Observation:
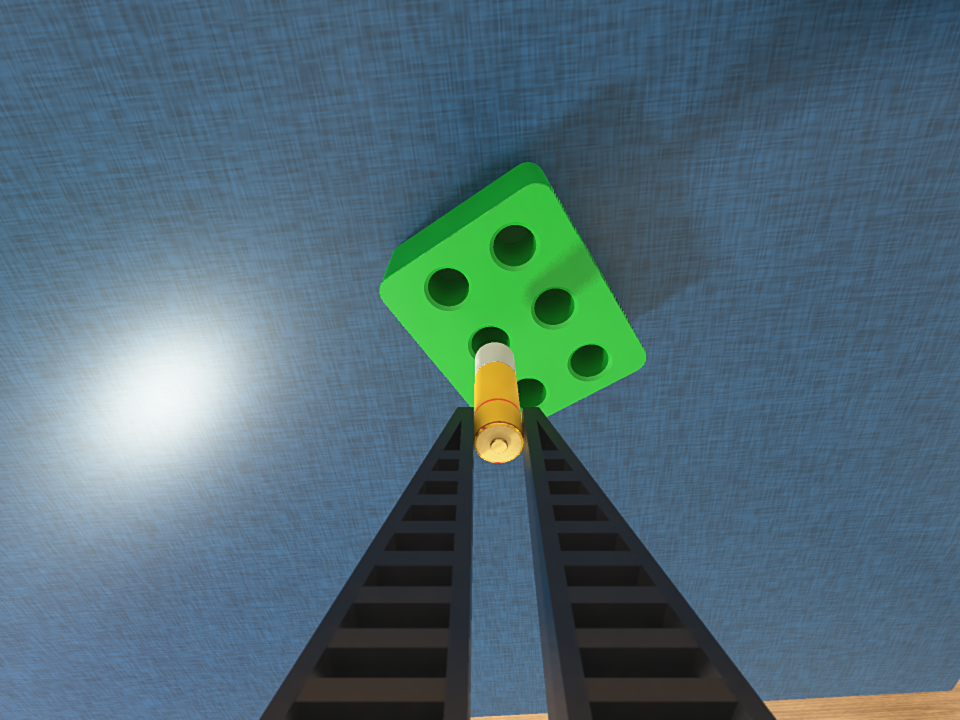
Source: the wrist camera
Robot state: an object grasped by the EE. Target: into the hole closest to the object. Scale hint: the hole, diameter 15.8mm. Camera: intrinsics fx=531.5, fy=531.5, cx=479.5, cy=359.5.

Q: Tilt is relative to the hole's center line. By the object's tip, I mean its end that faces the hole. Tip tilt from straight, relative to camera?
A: 2° away from the camera.

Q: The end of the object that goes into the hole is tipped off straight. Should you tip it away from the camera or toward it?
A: toward

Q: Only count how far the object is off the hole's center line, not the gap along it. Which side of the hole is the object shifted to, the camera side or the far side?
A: The camera side, 5.7 mm.

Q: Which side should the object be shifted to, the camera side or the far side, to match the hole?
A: The far side, 5.7 mm.

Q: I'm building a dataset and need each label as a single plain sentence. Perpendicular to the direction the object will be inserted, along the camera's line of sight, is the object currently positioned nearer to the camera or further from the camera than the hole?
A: It is positioned nearer to the camera.

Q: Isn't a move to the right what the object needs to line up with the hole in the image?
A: No
